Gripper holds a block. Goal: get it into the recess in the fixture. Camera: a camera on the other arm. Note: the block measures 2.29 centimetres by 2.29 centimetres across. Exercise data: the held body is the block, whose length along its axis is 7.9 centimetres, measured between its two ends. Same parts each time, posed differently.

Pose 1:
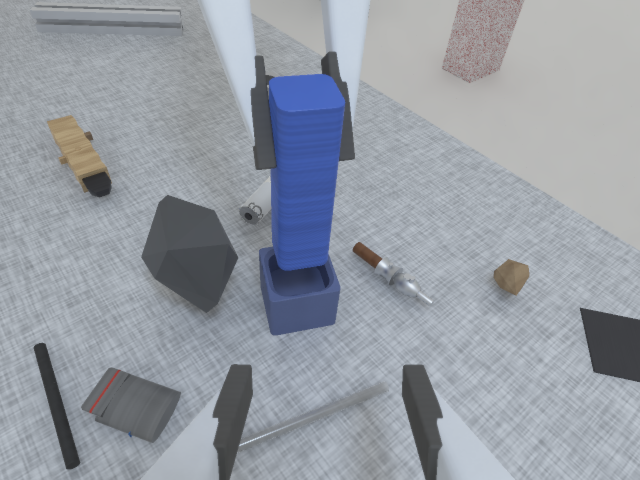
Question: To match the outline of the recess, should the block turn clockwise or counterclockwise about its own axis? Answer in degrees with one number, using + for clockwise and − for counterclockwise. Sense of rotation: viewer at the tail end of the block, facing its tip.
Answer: 0

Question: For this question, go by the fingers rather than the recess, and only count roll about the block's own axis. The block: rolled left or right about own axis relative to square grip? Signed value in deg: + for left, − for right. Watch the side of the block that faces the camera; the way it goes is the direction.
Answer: 0

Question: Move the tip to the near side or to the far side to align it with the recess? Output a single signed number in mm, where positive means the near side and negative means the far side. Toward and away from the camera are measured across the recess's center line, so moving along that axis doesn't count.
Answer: 0

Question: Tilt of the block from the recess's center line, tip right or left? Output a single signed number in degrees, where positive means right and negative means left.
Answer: 0
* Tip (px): (299, 249)
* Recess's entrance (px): (298, 268)

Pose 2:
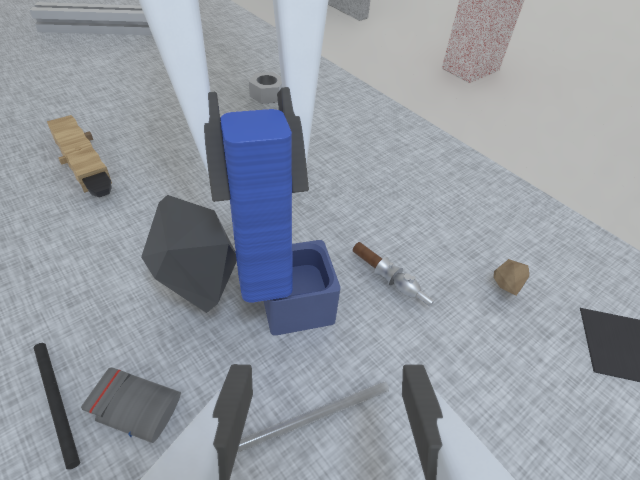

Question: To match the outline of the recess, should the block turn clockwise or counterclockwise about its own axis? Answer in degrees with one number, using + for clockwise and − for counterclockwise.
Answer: -1

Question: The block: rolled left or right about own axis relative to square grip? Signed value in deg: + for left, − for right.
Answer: 0

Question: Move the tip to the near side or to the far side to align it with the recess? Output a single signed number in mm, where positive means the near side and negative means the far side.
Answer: -9

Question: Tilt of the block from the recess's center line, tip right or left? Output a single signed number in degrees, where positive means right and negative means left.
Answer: +1
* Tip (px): (264, 281)
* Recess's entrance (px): (298, 268)

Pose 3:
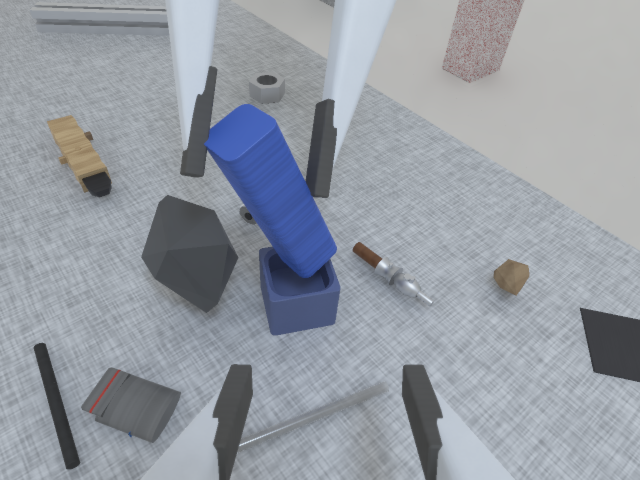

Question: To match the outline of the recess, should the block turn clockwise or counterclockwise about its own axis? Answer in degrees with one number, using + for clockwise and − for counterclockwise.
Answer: +26

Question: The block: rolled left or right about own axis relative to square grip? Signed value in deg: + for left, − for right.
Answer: -28

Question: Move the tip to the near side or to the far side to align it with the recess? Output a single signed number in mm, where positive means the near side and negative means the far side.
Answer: +6

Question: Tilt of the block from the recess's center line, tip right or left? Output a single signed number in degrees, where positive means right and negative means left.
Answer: +20
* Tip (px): (308, 252)
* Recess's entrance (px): (298, 268)

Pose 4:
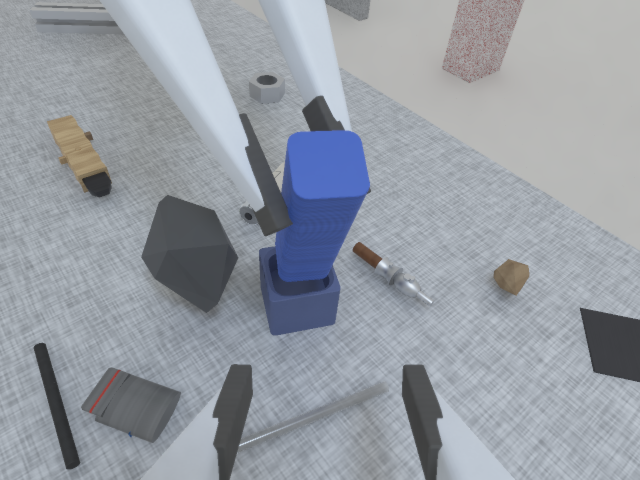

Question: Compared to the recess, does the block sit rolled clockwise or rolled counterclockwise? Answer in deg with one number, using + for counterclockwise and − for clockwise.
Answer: -5

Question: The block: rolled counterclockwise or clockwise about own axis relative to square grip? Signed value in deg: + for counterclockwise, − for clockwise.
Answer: -25

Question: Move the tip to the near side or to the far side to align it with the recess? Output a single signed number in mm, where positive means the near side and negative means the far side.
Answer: -5

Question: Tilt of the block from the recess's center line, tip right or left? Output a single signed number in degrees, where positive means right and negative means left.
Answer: -5
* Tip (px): (302, 256)
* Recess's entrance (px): (298, 268)

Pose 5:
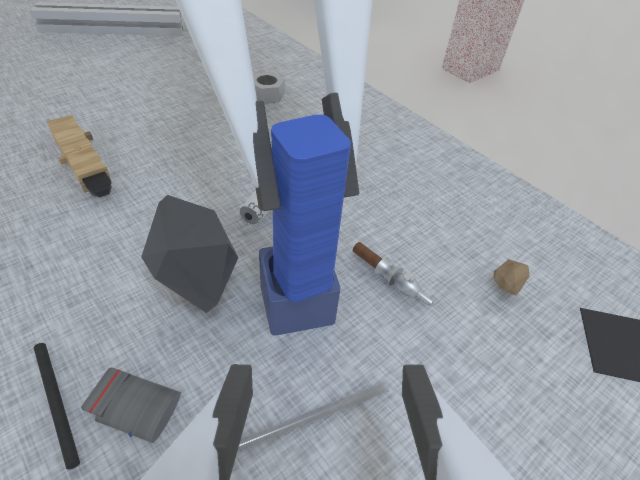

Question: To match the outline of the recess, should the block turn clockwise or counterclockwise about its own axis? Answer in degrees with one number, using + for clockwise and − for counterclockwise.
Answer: +12

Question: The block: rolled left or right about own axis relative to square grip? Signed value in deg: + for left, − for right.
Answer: -9

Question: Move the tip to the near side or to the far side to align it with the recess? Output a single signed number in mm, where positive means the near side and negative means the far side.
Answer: -7

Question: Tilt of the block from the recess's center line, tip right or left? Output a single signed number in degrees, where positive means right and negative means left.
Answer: 0
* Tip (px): (302, 278)
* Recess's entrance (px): (298, 268)

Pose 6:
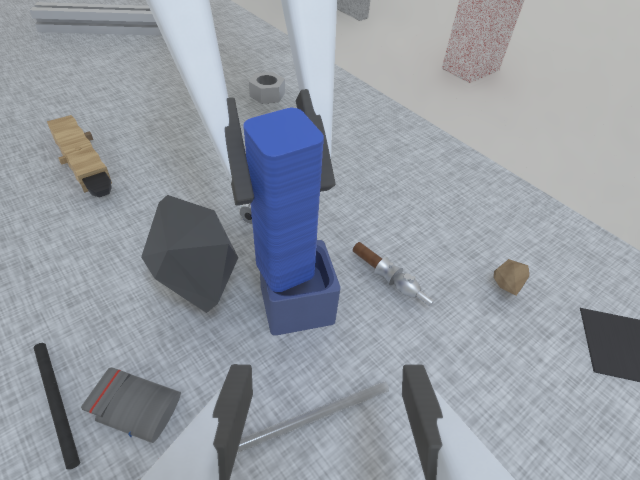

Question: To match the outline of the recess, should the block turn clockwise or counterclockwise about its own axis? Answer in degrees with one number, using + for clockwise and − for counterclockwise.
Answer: +15

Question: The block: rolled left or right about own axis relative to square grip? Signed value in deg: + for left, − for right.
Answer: -12

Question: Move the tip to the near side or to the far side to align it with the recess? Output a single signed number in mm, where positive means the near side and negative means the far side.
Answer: -1

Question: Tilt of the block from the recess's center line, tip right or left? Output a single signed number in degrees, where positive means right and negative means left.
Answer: +1
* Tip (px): (285, 268)
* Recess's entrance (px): (298, 268)

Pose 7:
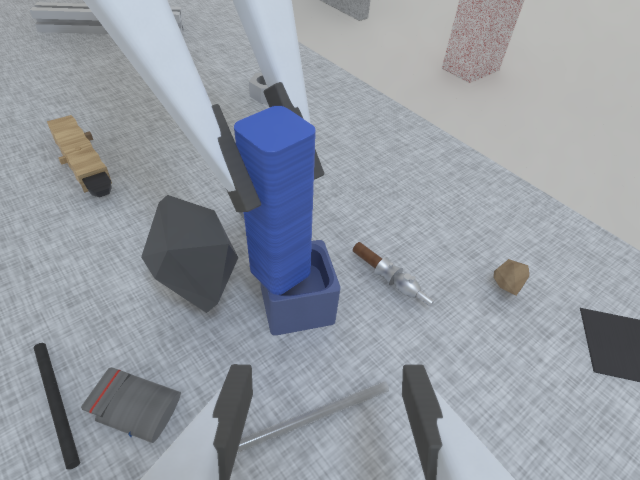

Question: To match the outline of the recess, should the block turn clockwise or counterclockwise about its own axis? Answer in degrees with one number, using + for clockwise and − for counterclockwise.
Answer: +27

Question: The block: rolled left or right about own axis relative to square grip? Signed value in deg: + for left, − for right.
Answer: -3

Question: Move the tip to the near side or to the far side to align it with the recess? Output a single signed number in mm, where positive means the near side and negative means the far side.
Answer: -2

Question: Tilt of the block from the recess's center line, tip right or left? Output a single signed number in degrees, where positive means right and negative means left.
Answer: +1
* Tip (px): (280, 270)
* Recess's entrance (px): (298, 268)

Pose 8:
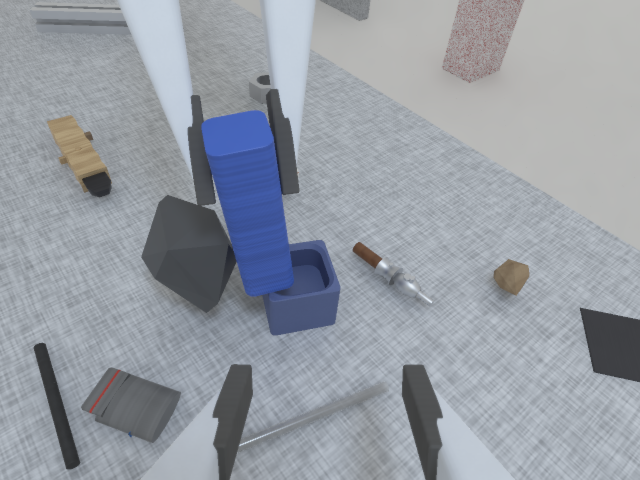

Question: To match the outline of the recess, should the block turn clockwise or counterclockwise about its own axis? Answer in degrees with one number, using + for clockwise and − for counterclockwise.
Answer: +1

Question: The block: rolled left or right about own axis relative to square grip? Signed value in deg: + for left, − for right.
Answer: 0

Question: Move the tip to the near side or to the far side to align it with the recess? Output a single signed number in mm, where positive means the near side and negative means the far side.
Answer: -4

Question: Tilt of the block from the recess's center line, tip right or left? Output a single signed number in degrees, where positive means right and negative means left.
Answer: +6
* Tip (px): (266, 273)
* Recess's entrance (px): (298, 268)
